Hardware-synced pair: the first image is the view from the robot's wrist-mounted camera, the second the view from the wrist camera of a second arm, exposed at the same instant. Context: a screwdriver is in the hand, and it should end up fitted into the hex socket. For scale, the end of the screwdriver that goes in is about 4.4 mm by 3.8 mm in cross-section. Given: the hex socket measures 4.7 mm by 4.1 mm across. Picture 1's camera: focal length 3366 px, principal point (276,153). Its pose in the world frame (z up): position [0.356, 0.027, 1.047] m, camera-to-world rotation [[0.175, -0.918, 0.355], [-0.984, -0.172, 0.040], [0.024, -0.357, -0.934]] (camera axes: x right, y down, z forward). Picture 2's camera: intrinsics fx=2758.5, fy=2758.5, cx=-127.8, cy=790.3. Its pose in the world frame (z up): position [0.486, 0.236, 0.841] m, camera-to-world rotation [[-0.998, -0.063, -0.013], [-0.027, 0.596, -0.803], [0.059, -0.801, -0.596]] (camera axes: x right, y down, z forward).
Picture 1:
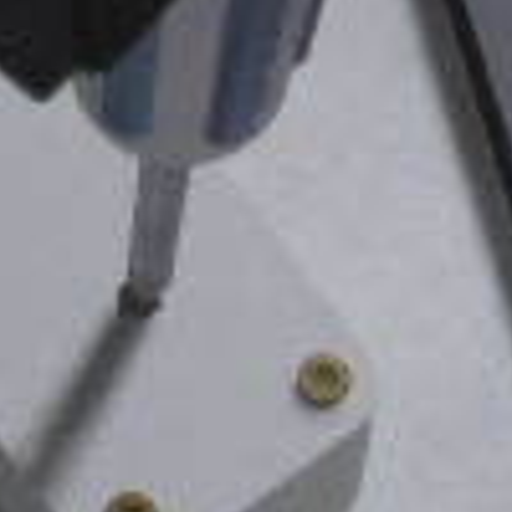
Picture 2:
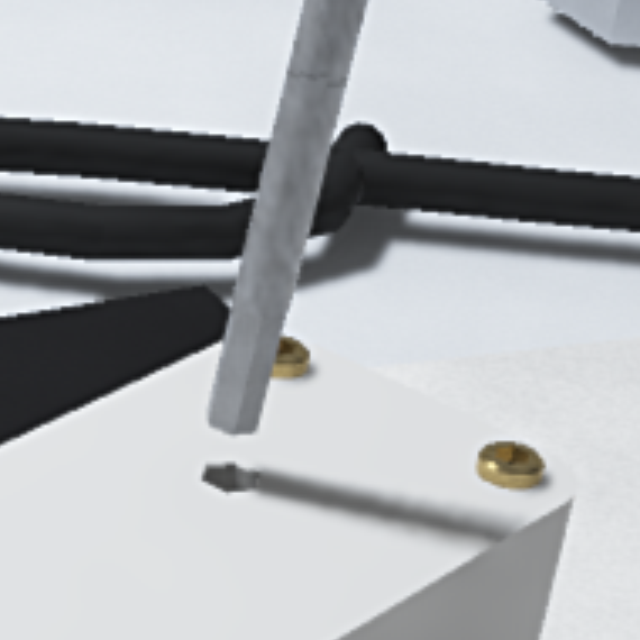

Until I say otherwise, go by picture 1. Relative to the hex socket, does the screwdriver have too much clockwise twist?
No.
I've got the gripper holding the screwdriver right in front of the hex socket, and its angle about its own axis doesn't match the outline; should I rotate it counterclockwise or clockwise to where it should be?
Rotate it 12° clockwise.
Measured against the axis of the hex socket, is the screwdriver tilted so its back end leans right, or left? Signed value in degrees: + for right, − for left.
2
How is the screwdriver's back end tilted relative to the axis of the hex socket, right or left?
right
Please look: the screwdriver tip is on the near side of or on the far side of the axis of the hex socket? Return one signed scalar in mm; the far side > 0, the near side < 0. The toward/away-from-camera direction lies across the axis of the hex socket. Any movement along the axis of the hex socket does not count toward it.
0.3
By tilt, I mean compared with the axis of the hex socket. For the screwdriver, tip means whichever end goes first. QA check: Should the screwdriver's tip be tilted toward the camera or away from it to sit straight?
The tip should be tilted 6° toward the camera.
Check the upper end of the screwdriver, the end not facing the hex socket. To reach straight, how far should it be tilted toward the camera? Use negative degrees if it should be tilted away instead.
-6°
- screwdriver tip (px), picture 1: (148,281)
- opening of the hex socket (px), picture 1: (138,297)
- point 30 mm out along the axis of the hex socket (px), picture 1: (134,191)
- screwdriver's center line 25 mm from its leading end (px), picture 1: (157,218)
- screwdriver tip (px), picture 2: (230,425)
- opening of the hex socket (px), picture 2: (231,476)
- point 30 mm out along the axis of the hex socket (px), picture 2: (289,107)
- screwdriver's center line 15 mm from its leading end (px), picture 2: (276,241)
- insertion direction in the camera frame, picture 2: [-0.06, 0.80, 0.60]
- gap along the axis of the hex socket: 4.0 mm
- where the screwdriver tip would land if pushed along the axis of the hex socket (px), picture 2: (223,470)
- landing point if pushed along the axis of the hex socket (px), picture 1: (148,294)
